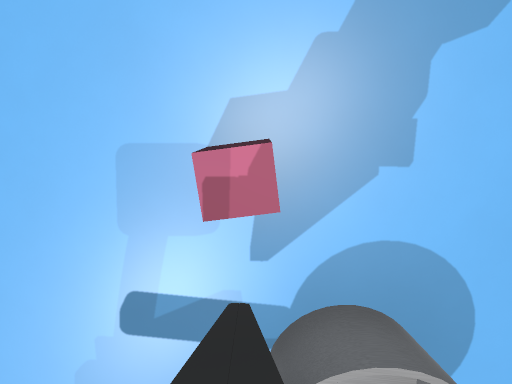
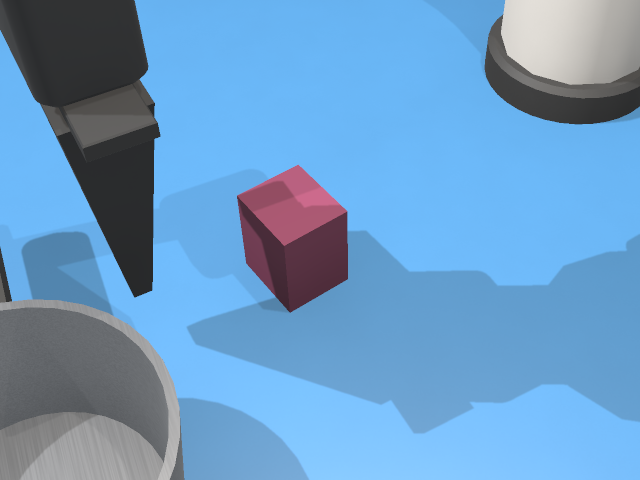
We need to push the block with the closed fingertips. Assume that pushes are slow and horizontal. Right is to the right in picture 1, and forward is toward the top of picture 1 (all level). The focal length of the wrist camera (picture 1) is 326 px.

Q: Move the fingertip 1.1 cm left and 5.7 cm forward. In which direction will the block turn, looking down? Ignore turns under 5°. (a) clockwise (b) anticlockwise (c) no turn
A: a

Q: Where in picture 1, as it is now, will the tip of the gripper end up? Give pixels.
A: (214, 200)

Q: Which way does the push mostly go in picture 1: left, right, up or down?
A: up

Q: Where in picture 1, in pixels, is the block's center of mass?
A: (239, 175)

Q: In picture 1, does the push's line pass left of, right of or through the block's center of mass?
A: Left of it

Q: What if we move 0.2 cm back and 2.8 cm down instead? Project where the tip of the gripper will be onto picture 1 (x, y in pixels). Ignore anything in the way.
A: (242, 285)

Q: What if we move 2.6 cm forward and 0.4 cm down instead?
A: (239, 258)
